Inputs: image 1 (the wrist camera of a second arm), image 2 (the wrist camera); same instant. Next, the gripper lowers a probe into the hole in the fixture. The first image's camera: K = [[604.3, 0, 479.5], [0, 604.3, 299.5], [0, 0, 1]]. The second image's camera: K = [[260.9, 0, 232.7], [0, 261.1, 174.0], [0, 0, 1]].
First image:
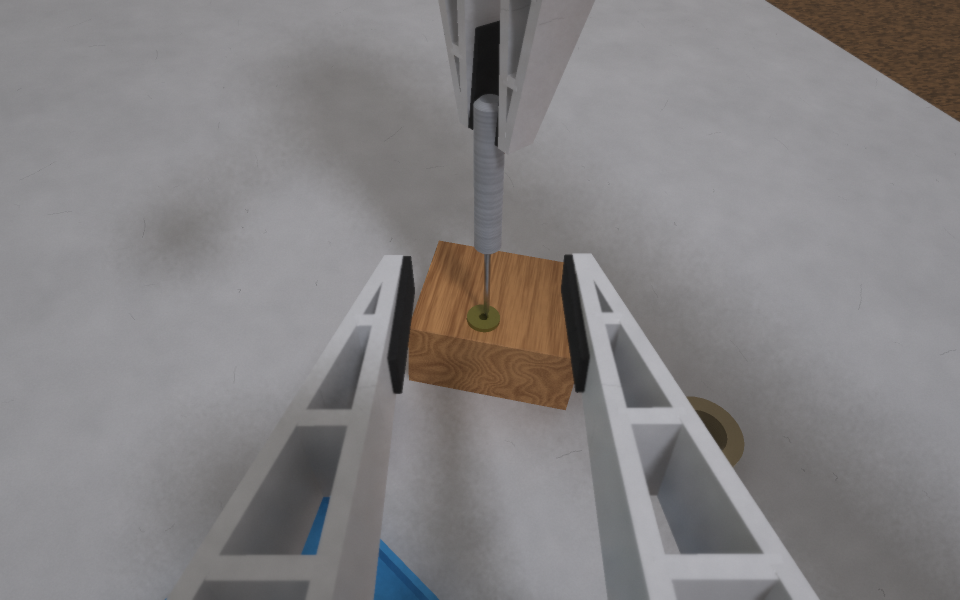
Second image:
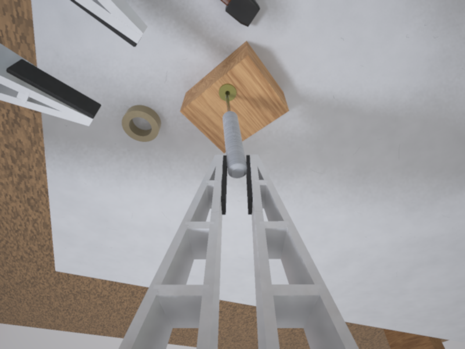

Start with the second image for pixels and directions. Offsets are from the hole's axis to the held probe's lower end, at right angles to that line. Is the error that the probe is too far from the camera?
Yes

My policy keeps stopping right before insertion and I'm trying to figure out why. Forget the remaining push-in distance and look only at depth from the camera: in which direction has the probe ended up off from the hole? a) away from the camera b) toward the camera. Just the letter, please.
a

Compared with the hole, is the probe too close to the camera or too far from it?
Too far

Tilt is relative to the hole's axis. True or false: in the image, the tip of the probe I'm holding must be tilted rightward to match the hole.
True

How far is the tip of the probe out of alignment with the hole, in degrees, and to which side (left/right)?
5 degrees, left

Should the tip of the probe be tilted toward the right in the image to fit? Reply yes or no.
yes
